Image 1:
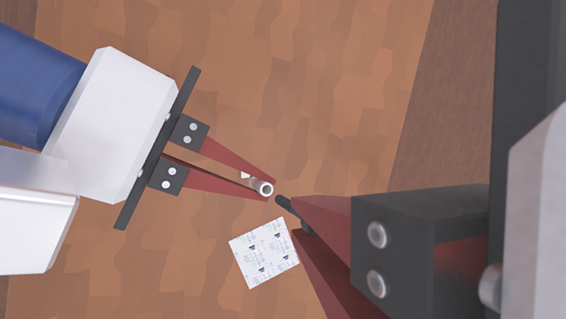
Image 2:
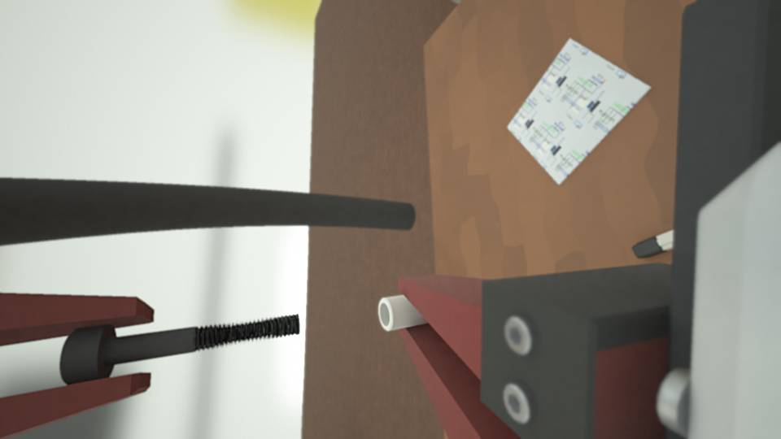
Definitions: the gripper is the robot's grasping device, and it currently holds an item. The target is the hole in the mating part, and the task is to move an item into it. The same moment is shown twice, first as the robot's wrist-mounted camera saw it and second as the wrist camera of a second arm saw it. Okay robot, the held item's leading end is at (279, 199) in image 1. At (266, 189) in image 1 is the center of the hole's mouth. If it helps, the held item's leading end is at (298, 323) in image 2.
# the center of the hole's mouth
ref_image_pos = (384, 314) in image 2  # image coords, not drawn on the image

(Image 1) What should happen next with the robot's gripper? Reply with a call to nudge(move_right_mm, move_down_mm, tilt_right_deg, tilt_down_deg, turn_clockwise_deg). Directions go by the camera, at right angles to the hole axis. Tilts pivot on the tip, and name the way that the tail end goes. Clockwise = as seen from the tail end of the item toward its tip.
nudge(-0.2, -1.3, -2, -1, 0)

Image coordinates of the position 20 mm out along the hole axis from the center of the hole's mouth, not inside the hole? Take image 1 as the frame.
(276, 195)

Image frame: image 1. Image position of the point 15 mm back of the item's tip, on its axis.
(289, 205)

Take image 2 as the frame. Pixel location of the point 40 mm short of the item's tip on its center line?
(106, 352)

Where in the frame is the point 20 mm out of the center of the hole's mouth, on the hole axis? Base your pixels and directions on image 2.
(317, 325)

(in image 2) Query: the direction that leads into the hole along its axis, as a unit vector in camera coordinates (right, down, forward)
[0.90, -0.02, 0.45]

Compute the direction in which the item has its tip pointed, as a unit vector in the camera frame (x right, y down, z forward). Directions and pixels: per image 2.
[0.91, -0.02, 0.41]

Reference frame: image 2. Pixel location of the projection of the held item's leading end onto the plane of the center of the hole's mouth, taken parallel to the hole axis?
(383, 310)

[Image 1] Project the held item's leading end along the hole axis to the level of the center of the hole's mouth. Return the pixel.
(267, 191)

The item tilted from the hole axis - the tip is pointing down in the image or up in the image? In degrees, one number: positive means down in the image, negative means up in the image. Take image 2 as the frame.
1

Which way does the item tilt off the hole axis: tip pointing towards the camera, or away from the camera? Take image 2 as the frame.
towards

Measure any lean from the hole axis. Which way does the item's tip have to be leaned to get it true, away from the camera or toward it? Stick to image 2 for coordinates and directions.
Away
